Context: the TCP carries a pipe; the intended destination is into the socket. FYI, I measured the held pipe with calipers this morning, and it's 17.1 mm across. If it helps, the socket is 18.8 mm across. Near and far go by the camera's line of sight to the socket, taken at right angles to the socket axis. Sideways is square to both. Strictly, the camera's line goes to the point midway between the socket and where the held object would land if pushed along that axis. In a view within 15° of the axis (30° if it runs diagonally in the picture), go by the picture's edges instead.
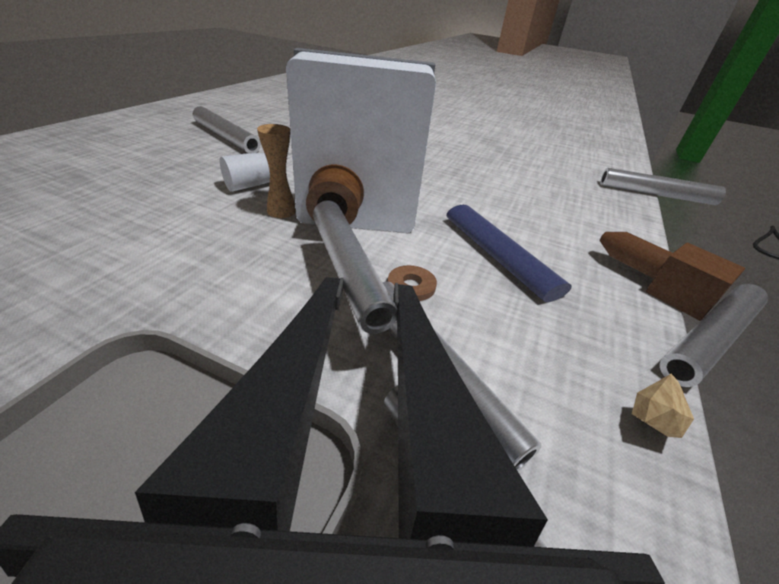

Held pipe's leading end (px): (327, 214)
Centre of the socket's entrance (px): (332, 206)
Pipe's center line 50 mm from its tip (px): (347, 254)
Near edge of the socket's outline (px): (336, 193)
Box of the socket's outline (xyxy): [316, 192, 347, 220]
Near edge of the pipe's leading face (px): (330, 201)
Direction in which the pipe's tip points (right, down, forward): [-0.33, -0.57, 0.76]
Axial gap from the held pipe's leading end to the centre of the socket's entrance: 4.8 mm
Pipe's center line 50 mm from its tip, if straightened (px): (312, 261)
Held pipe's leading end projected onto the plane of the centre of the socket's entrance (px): (328, 210)
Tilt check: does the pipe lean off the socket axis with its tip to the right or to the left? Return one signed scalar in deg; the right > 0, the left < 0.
-18.1
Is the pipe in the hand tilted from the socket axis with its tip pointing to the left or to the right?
Left
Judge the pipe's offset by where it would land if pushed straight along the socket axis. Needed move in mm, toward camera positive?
3.5 mm
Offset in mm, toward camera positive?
-3.5 mm
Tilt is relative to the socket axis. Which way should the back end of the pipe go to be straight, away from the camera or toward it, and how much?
Away from the camera, 9.5 degrees.
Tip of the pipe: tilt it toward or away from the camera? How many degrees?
Toward, 9.5°
